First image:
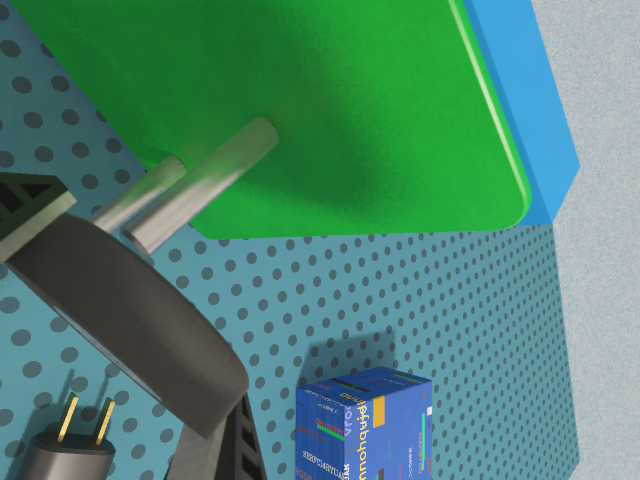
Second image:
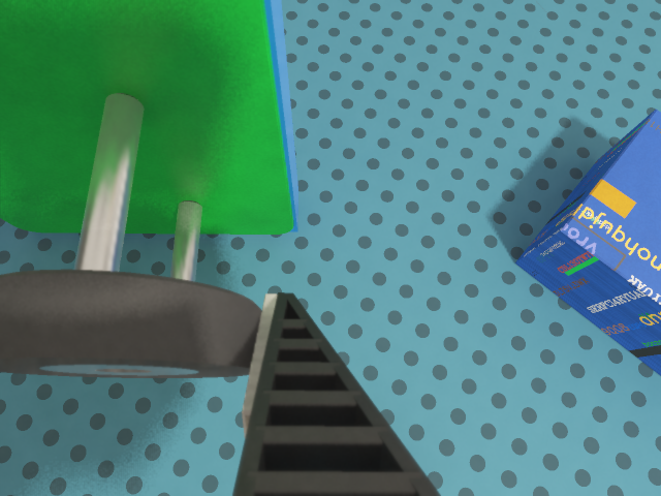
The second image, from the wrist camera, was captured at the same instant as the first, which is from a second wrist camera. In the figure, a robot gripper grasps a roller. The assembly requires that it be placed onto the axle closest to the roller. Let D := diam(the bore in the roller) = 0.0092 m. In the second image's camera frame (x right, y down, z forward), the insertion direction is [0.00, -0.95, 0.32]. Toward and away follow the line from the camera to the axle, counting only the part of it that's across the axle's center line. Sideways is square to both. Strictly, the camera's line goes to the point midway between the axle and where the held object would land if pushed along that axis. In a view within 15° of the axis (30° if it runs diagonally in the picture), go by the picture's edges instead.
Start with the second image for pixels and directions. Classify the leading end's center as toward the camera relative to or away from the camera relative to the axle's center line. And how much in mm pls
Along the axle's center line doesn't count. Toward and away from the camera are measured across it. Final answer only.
toward, 10 mm

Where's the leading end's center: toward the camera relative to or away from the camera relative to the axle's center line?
toward

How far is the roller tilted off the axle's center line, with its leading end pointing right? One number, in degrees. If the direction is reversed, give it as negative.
0

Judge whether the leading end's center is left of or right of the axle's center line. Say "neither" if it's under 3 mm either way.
right

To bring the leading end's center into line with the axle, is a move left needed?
yes
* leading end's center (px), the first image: [157, 307]
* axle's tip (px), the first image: [130, 246]
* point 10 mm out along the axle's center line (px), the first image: [89, 281]
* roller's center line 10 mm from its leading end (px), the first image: [116, 347]
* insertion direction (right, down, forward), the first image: [0.58, -0.66, 0.48]
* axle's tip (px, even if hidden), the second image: [94, 284]
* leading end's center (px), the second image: [133, 304]
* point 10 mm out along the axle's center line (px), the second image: [85, 334]
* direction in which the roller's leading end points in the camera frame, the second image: [0.00, -0.95, 0.32]
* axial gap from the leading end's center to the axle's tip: 5 mm
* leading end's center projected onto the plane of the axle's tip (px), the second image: [137, 276]
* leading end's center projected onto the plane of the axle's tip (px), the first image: [177, 287]
